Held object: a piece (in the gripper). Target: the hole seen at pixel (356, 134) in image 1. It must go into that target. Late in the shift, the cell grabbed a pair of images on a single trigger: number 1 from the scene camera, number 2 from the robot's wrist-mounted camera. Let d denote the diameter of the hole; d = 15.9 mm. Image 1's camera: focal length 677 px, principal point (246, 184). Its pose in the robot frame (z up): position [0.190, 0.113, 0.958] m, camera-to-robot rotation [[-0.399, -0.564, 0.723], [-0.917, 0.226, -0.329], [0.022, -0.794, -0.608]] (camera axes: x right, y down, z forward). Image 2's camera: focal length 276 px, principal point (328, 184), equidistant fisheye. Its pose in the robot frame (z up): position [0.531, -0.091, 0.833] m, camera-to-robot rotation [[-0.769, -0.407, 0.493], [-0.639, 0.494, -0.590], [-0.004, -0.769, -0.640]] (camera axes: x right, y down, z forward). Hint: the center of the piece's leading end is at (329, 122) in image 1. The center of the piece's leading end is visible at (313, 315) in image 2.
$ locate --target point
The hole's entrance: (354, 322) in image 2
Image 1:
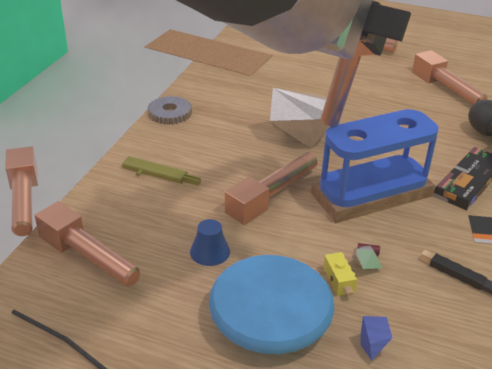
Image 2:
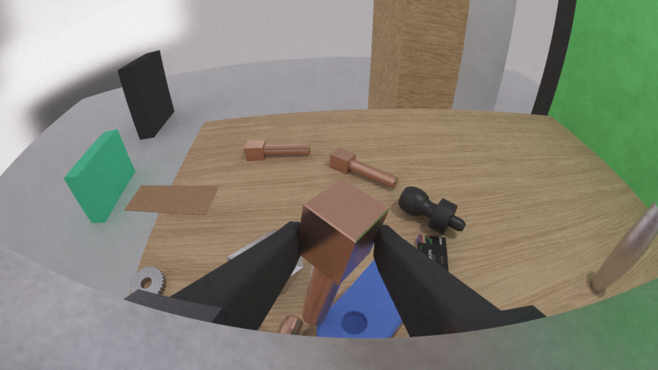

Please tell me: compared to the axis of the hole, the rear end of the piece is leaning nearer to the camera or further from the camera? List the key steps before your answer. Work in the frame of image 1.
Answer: If it were straight, the piece would be seen about 58° from end-on
It's seen about 55° from end-on
Its rear end leans 58 - 55 = 3° nearer to the camera, so its lower end points further from the camera
=> nearer
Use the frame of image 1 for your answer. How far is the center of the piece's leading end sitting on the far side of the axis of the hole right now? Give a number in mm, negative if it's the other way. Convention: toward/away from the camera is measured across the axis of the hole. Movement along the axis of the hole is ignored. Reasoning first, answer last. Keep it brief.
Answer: Image 1: lower end at (329, 122), hole at (356, 134)
Image 2: lower end at (313, 315), hole at (354, 322)
Let g be the gap along the axis, d the offset away from image 1's camera, and s the offset to the right in image 1
s ≈ -22.7 mm
In image 1 it looks 6.8 mm out along the axis: 0.84 g + 0.54 d + 0.01 s = 6.8
In image 2 it looks -0.5 mm out along the axis: 0.38 g + 0.81 d + 0.45 s = -0.5
Solving: g = 0.9 mm, d = 11.6 mm
=> 11.6
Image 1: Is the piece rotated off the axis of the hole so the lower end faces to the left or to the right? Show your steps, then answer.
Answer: Lower end at (329, 122)
50 mm back along its center line: (346, 69)
If it were straight, that would be at (335, 65)
The difference has a component of 10.8 px to the right
At about 1.34 px/mm, that's 10.8 / 1.34 = 8.1 mm
Its rear end leans asin(8.1 / 50) = 9° that way, so its lower end points to the left
=> left
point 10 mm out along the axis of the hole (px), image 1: (358, 123)
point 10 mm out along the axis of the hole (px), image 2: (355, 316)
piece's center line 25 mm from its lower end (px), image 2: (319, 298)
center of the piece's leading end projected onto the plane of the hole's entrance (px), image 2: (313, 316)
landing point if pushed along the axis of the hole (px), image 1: (329, 123)
